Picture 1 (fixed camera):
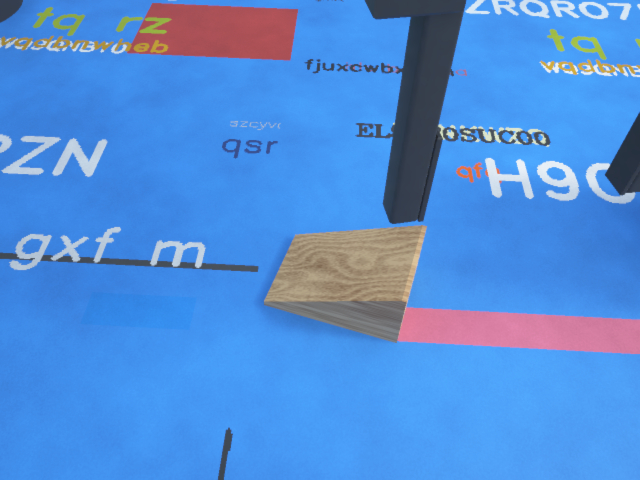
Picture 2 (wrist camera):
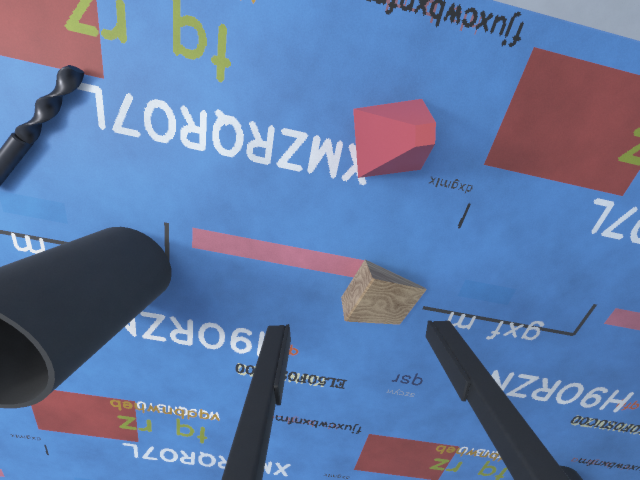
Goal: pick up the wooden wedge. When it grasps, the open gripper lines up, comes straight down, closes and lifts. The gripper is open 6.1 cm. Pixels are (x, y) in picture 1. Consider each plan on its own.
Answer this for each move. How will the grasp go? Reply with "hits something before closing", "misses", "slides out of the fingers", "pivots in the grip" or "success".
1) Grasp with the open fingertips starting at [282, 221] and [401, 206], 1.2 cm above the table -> misses
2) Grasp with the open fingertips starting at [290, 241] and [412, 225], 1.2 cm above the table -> slides out of the fingers
